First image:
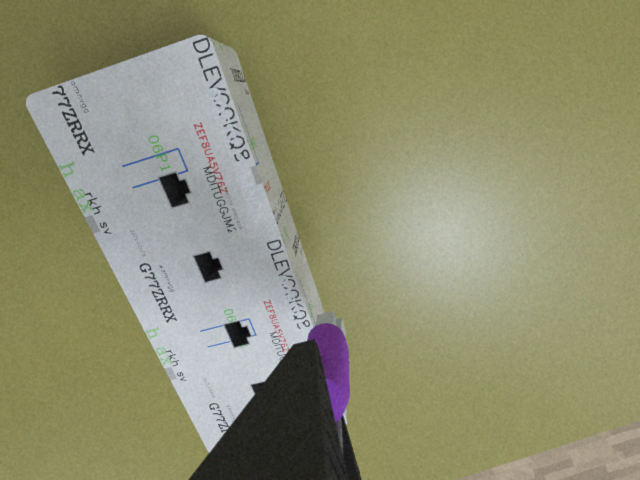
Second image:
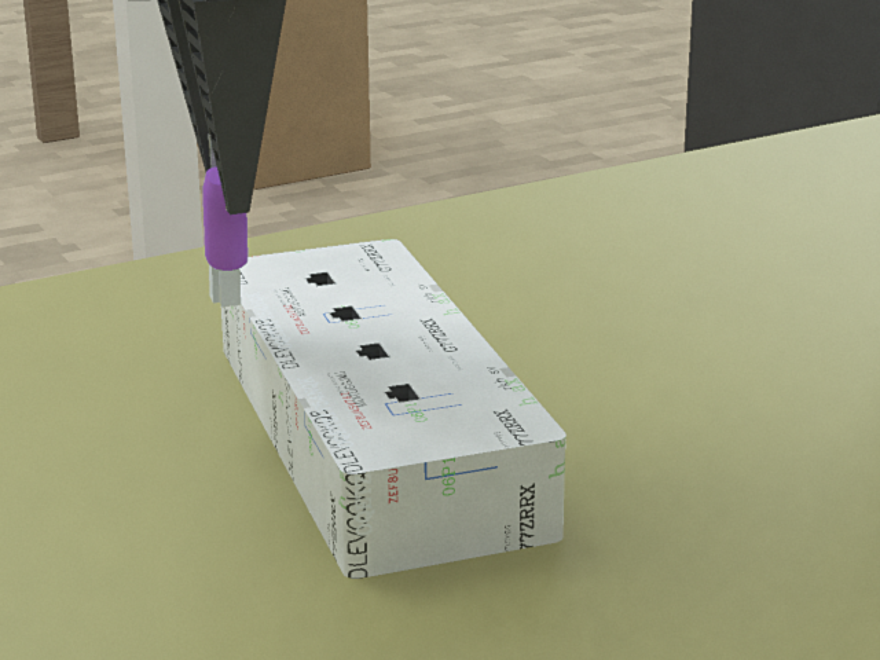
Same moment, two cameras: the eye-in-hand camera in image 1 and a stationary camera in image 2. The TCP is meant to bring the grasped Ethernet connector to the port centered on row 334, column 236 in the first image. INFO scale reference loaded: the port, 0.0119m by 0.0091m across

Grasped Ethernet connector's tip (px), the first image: [329, 326]
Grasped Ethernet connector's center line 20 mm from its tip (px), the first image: [327, 353]
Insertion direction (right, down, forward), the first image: [0.02, -0.35, 0.94]
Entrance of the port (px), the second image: [347, 313]
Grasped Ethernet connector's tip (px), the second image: [227, 297]
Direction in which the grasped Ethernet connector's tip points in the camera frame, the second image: [-0.04, 0.86, 0.52]
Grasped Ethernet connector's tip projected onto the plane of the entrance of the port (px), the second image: [229, 330]
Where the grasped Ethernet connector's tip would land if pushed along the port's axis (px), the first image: [329, 310]
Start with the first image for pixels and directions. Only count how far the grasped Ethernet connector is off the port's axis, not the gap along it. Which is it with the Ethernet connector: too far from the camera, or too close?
Too close to the camera, 20 mm.
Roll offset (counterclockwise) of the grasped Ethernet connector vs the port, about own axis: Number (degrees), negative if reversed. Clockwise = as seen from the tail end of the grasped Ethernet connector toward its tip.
0
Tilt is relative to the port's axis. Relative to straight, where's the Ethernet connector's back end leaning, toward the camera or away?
It's leaning toward the camera.
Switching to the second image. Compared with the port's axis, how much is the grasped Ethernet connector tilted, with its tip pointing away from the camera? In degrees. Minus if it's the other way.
7
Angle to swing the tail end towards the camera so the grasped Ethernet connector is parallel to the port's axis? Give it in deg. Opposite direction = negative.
-7
